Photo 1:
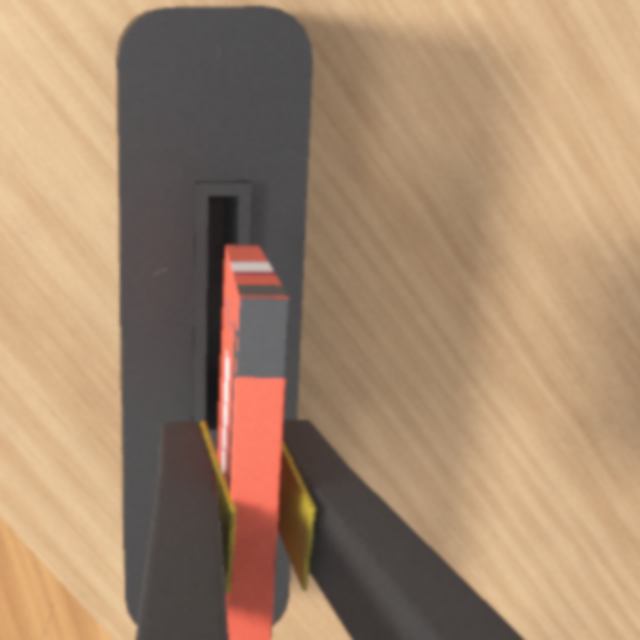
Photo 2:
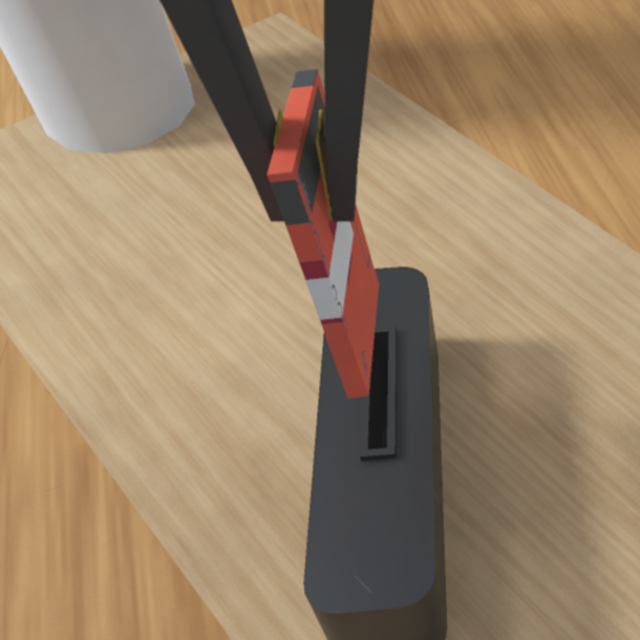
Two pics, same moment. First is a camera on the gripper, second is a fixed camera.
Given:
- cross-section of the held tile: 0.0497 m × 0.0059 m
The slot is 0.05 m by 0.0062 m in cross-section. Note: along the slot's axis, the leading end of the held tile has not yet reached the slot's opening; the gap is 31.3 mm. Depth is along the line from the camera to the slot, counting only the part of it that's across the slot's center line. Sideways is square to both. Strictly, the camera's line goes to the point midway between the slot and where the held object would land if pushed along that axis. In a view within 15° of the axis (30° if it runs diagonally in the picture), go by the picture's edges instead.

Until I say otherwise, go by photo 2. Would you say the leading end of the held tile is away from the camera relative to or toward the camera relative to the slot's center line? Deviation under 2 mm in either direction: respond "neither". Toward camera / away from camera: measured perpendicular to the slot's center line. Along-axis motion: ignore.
Toward
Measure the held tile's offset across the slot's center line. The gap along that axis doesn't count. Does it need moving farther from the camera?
Yes.
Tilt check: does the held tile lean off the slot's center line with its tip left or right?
Right
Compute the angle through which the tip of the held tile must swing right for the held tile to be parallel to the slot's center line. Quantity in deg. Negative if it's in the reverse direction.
-3
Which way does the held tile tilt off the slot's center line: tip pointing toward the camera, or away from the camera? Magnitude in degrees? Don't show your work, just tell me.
Toward, 7°
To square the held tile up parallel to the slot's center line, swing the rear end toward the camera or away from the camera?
Toward
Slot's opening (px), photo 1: [221, 317]
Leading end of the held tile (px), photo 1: [236, 381]
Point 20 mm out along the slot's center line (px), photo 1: [230, 341]
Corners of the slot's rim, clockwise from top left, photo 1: [207, 195], [238, 195], [233, 429], [204, 430]
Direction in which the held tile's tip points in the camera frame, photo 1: [0.06, -0.27, 0.96]
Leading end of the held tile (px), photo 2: [364, 337]
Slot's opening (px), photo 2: [378, 387]
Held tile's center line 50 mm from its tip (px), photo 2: [322, 205]
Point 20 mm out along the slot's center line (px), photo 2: [370, 349]
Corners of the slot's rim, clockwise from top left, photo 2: [371, 332], [388, 331], [387, 448], [367, 449]
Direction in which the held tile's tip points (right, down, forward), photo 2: [0.09, 0.71, 0.70]
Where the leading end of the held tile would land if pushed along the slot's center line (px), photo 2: [378, 397]
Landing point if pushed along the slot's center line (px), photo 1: [221, 338]
